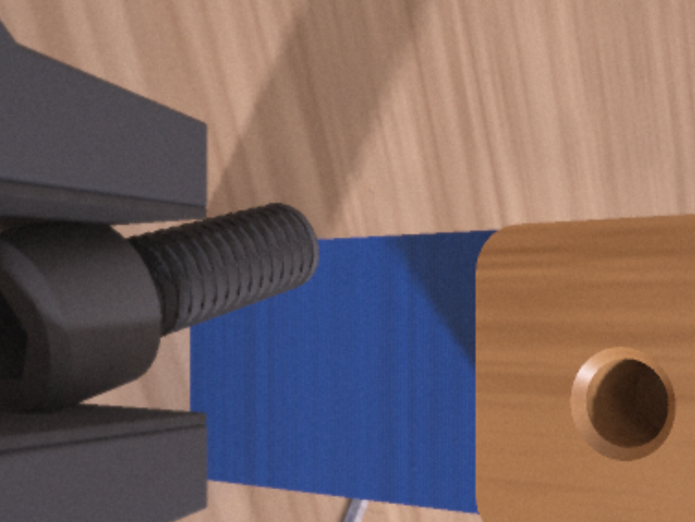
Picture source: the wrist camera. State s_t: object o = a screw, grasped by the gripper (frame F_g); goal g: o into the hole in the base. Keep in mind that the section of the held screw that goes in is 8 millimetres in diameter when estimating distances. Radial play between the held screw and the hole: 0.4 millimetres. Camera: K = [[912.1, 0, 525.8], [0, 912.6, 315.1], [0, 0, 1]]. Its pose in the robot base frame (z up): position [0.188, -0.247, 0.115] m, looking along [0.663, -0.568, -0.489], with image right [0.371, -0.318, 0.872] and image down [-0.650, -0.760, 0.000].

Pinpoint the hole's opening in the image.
[621, 404]

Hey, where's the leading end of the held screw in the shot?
[286, 245]

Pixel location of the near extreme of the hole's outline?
[664, 405]

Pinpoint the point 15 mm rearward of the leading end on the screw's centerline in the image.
[156, 284]

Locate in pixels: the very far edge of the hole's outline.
[580, 402]

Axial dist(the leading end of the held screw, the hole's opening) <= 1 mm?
no

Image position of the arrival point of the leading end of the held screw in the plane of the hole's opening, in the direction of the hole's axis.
[415, 257]

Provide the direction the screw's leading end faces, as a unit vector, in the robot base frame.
[0.90, -0.43, -0.04]

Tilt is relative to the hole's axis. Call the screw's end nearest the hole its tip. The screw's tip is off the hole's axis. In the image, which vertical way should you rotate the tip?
Down

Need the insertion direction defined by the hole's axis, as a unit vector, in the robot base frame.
[0.76, -0.65, 0.00]

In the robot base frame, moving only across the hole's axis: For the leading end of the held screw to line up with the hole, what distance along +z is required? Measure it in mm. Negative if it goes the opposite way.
24.4

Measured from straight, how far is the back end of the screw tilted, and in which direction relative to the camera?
2°, toward the camera

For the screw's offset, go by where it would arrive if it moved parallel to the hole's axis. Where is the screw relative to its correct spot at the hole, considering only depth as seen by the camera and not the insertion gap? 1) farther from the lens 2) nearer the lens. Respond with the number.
1

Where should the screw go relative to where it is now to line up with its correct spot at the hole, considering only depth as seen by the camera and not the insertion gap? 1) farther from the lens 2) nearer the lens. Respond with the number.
2
